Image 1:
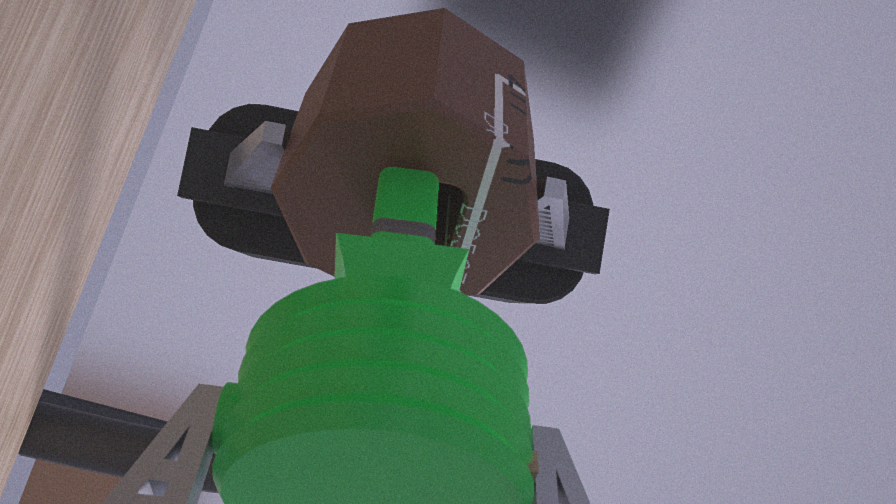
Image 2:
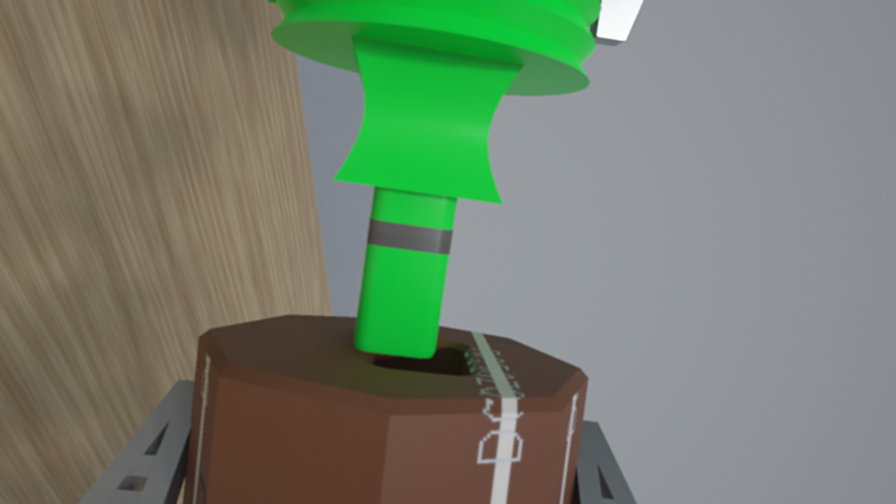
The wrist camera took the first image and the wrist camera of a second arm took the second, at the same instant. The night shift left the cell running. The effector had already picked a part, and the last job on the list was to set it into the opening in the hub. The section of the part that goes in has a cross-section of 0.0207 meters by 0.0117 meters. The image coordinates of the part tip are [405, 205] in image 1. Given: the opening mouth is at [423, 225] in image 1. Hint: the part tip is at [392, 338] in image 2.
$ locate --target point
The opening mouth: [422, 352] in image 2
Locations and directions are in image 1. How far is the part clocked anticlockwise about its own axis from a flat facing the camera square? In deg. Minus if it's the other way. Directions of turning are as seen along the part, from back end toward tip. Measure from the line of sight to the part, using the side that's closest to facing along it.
-1
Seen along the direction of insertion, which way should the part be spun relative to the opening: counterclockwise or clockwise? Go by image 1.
It should be spun clockwise.
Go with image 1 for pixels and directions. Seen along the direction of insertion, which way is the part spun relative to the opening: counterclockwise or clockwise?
It's spun counterclockwise.
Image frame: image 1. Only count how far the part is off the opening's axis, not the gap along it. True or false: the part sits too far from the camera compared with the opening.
False
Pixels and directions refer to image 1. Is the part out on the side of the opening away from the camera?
No
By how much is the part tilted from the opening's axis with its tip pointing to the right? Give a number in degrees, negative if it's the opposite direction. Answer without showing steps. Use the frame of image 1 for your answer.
-1
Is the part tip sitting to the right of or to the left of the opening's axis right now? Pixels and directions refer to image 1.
Left
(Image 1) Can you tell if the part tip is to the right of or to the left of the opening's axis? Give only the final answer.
Left
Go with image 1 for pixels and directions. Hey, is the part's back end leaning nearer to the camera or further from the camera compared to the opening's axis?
Further
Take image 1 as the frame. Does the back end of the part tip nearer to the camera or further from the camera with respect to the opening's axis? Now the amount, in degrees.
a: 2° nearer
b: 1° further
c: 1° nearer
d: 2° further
d
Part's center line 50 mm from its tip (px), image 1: [382, 421]
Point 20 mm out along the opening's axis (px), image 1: [415, 294]
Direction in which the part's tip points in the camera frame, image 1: [0.03, -0.73, 0.68]
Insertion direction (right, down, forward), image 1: [0.05, -0.70, 0.72]
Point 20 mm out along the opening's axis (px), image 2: [437, 217]
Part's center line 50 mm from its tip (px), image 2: [439, 7]
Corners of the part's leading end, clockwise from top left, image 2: [357, 320], [423, 328], [433, 359], [354, 350]
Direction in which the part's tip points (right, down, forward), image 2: [-0.14, 0.98, 0.10]
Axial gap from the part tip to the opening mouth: 0.7 mm
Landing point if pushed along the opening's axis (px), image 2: [392, 342]
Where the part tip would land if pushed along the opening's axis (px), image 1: [405, 203]
